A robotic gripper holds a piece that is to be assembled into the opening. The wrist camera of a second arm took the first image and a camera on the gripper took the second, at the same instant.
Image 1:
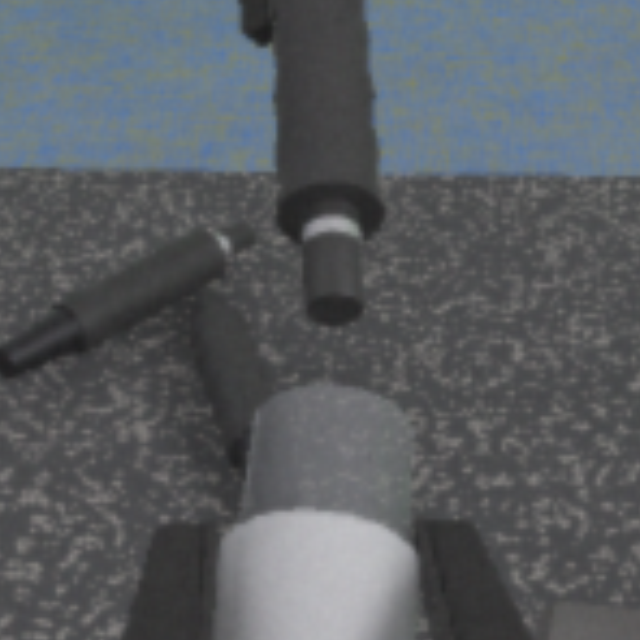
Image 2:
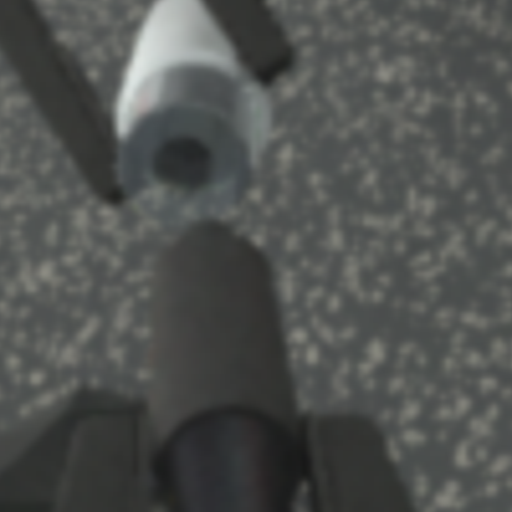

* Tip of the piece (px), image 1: (334, 310)
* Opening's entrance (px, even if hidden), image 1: (334, 425)
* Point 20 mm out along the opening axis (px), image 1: (351, 266)
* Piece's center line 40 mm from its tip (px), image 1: (321, 49)
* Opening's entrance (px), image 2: (184, 166)
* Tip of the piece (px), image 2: (207, 245)
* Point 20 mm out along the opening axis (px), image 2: (170, 235)
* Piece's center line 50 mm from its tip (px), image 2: (227, 446)
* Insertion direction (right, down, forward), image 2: [0.11, -0.24, 0.96]
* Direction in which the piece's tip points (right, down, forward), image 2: [0.01, -0.15, 0.99]
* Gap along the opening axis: 17.1 mm
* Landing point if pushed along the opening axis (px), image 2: (216, 186)
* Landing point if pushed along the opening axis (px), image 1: (319, 445)

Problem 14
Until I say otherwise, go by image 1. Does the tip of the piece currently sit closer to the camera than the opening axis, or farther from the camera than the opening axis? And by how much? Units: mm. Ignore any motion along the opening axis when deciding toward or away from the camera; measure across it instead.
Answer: Farther, 4.2 mm
